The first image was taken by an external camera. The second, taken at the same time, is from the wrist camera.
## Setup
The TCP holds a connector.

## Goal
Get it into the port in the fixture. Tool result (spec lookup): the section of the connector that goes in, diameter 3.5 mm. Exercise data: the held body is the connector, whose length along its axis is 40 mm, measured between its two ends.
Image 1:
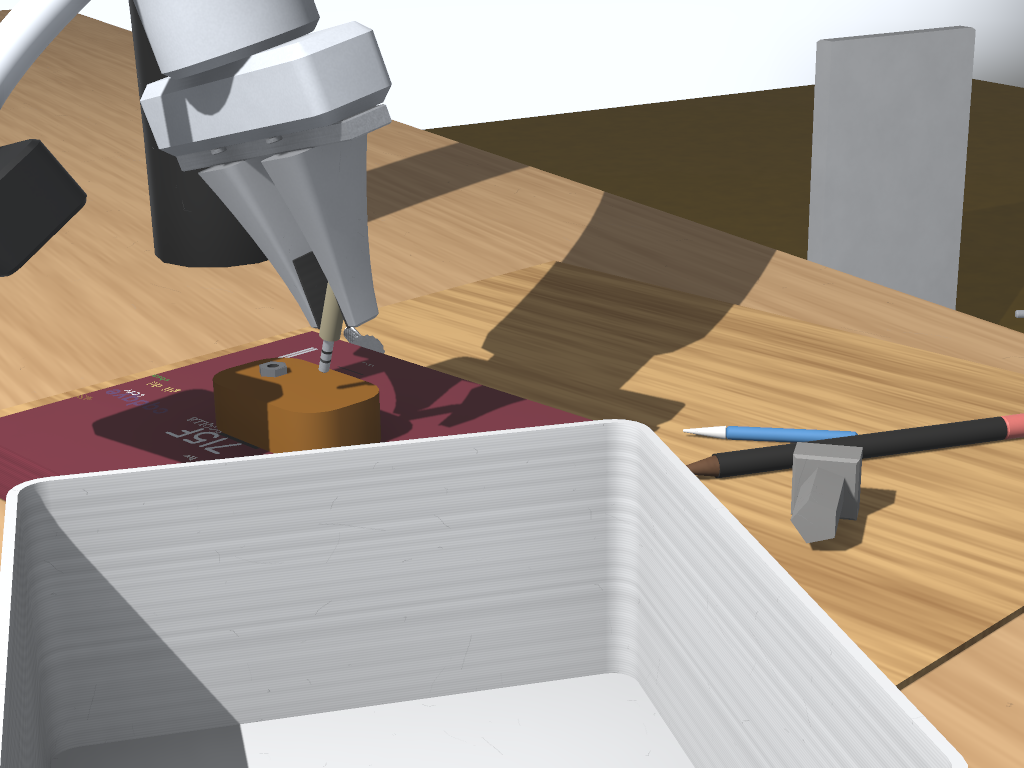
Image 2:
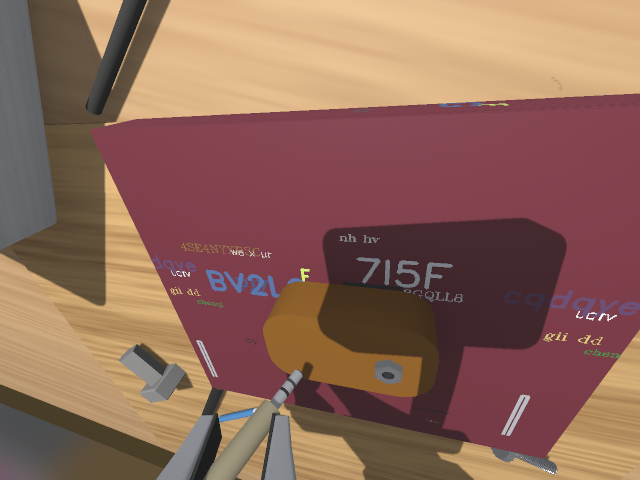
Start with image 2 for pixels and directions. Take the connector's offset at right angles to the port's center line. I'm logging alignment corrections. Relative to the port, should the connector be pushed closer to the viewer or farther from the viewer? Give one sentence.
It should be pushed closer to the viewer.

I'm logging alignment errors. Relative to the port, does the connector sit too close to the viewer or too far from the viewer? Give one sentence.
It sits too far from the viewer.

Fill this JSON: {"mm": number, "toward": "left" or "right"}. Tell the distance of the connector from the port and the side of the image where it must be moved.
{"mm": 29.6, "toward": "right"}

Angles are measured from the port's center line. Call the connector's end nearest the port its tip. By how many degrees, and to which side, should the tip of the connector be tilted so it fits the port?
19.7° to the left

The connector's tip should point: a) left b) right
a
